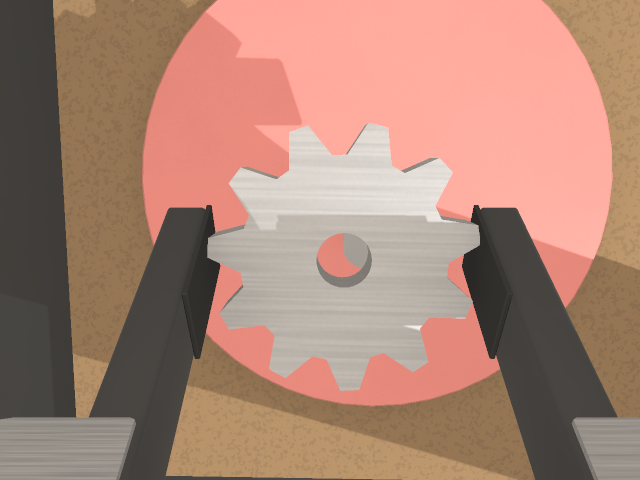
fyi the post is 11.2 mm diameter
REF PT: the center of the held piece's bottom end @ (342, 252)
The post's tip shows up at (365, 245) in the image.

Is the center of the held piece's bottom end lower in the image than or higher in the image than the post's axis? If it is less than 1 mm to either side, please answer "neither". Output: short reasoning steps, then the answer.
Leading end at (342, 252), post at (365, 245)
Gap along the axis ≈ 10.9 mm
Pushed straight on, it lands at (342, 246)
Its miss has a component of 0.8 px toward the bottom of the picture
Scale that way ≈ 4.08 px/mm
Offset = 0.8 / 4.08 = 0.2 mm
So: neither
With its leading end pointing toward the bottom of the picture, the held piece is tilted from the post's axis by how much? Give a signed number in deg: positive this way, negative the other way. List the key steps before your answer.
Leading end at (342, 252)
10 mm back along its center line: (344, 260)
If it were straight, that would be at (342, 258)
The difference has a component of 1.7 px toward the bottom of the picture
At about 4.79 px/mm, that's 1.7 / 4.79 = 0.4 mm
Its tail end leans asin(0.4 / 10) = 2° that way, so its leading end points toward the top of the picture
So: -2
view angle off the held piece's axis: 10°
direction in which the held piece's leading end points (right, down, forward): [0.00, -0.15, 0.99]
